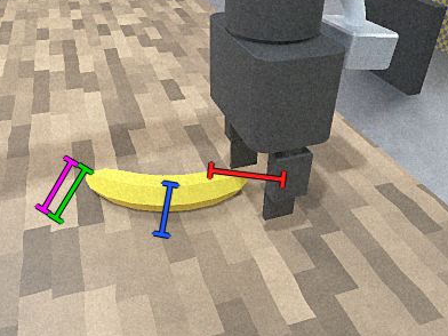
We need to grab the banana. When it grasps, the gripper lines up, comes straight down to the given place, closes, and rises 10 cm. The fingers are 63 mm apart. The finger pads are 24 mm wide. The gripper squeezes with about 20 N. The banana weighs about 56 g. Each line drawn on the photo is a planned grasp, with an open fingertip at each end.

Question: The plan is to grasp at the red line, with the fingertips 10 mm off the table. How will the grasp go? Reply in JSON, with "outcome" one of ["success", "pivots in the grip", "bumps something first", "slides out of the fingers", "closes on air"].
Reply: {"outcome": "slides out of the fingers"}
